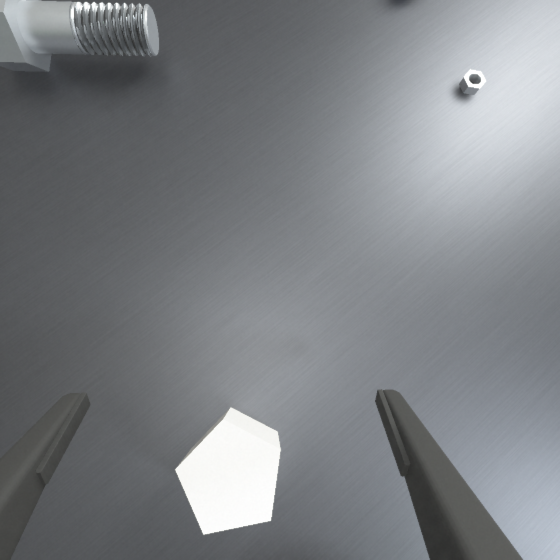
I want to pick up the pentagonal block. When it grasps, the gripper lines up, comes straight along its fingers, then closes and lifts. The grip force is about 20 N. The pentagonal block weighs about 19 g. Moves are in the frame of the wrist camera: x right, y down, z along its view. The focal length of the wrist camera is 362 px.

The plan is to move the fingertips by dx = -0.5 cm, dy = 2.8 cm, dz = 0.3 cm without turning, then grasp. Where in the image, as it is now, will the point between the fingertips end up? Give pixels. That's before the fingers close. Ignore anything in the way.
[222, 473]

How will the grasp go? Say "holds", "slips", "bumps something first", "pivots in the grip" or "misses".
holds
